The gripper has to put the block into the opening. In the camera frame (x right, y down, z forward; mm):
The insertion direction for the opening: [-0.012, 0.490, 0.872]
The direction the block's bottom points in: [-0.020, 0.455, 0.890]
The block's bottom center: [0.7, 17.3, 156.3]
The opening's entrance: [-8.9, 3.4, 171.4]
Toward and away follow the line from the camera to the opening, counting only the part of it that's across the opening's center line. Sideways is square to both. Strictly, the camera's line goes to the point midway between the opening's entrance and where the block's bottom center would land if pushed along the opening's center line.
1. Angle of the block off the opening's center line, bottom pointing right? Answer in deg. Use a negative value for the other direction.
-0.4

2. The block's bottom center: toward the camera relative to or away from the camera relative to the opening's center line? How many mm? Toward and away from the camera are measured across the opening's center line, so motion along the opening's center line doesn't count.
toward, 19.9 mm

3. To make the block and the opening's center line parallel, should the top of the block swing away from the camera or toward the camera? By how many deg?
away, 2.2°

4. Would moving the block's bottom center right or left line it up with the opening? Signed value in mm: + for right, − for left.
-8.9
